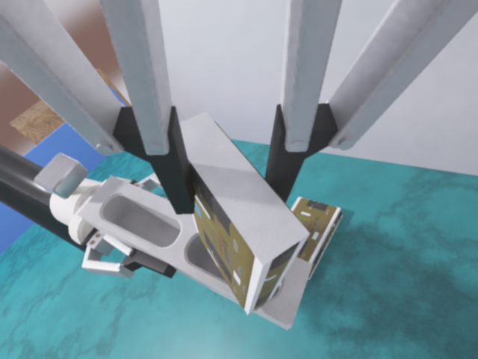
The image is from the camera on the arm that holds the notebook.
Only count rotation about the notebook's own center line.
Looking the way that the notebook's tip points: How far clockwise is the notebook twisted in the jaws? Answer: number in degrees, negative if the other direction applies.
-31

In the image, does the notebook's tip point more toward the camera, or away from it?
away

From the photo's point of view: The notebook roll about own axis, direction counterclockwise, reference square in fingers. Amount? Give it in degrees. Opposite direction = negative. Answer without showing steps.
31
